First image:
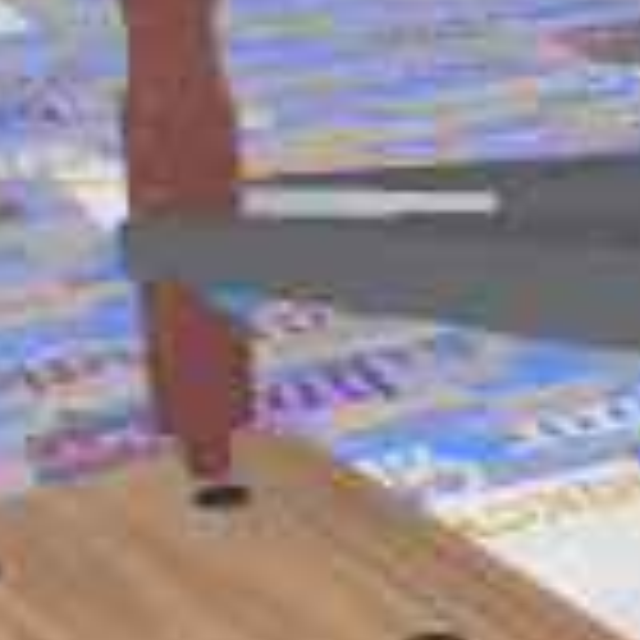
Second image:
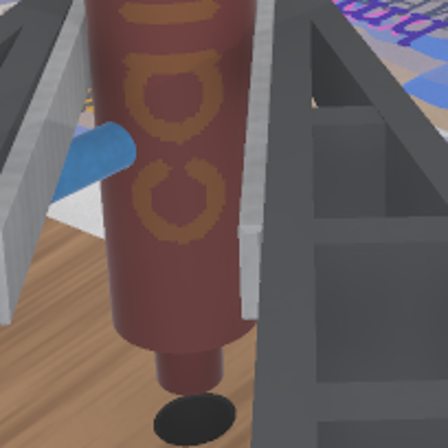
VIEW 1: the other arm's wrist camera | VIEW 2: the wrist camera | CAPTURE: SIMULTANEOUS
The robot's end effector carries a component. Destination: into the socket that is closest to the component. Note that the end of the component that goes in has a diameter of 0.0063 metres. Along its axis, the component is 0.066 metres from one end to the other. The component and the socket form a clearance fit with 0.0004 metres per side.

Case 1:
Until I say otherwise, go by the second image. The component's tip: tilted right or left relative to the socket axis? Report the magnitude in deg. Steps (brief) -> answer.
Tip at [190, 376]
30 mm back along its center line: [175, 79]
If it were straight, that would be at [144, 85]
The difference has a component of 31.4 px right
At about 11.7 px/mm, that's 31.4 / 11.7 = 2.7 mm
Its tail end leans asin(2.7 / 30) = 5° that way, so its tip points left
So: left, 5°
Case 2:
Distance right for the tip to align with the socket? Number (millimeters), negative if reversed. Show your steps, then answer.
Tip at [190, 376], socket at [194, 418]
Gap along the axis ≈ 3.6 mm
Pushed straight in, it lands at [195, 407]
Its miss has a component of 2.3 px right
Scale that way ≈ 10.79 px/mm
Offset = 2.3 / 10.79 = 0.2 mm
So: -0.2
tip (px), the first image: [208, 471]
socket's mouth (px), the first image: [222, 496]
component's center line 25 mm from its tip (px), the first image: [193, 288]
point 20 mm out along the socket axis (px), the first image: [210, 356]
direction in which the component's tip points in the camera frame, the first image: [0.02, 0.95, 0.30]
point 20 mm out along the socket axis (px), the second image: [165, 232]
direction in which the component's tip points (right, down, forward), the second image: [0.01, 0.94, 0.34]
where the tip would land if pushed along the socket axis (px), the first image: [211, 495]
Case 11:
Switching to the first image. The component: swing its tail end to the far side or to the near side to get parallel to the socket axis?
near side
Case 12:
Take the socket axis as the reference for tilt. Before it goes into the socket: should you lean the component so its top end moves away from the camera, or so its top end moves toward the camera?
toward
